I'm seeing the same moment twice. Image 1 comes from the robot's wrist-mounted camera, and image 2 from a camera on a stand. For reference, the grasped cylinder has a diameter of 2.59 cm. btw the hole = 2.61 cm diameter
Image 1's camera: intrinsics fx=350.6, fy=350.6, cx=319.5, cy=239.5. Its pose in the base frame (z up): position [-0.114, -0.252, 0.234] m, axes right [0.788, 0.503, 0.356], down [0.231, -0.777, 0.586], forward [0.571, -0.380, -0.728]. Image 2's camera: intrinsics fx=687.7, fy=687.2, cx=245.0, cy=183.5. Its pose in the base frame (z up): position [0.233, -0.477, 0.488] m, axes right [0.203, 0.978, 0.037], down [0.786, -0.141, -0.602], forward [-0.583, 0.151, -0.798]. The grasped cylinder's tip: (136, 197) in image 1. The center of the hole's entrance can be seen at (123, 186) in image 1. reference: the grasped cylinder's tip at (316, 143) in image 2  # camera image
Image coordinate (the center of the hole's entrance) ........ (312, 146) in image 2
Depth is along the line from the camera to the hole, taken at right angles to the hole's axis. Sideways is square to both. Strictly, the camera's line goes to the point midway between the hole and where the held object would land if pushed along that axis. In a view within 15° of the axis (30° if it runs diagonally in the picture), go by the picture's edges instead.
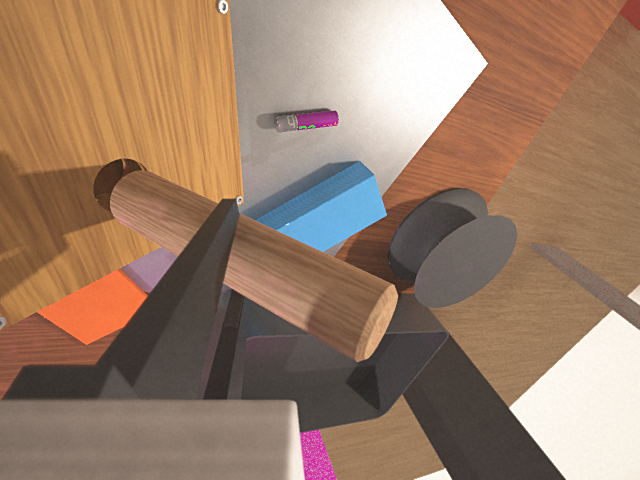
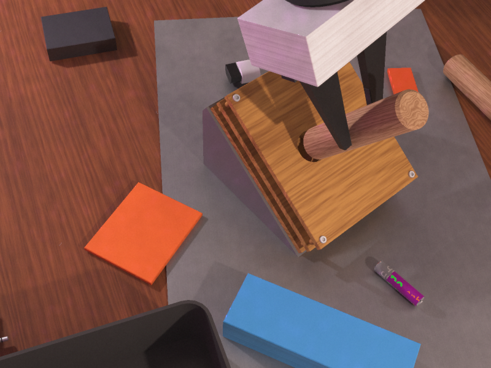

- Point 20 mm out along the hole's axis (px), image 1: (149, 202)
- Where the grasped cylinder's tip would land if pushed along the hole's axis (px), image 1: (123, 189)
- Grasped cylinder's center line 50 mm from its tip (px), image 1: (216, 239)
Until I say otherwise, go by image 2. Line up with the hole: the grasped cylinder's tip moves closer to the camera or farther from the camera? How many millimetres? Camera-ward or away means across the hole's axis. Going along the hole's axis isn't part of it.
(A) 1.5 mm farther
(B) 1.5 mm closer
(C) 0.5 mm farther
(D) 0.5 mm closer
A
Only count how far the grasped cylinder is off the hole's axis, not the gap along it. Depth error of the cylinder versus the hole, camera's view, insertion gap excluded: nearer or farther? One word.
nearer
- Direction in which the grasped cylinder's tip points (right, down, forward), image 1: [-0.83, -0.37, 0.41]
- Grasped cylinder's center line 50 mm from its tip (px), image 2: (351, 130)
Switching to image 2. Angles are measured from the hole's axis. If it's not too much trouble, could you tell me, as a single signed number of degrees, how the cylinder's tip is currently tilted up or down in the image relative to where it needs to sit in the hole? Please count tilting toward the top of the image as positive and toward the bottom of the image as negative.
+3°
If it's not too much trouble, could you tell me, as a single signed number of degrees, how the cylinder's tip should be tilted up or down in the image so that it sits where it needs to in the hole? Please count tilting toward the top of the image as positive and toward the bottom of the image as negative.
-3°
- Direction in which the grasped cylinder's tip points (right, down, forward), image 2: [-0.41, 0.13, 0.90]
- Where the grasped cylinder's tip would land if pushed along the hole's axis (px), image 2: (310, 146)
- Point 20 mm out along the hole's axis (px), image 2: (324, 140)
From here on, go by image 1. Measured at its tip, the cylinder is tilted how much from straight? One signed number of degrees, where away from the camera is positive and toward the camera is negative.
-2°
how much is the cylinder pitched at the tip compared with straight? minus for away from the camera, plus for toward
+2°
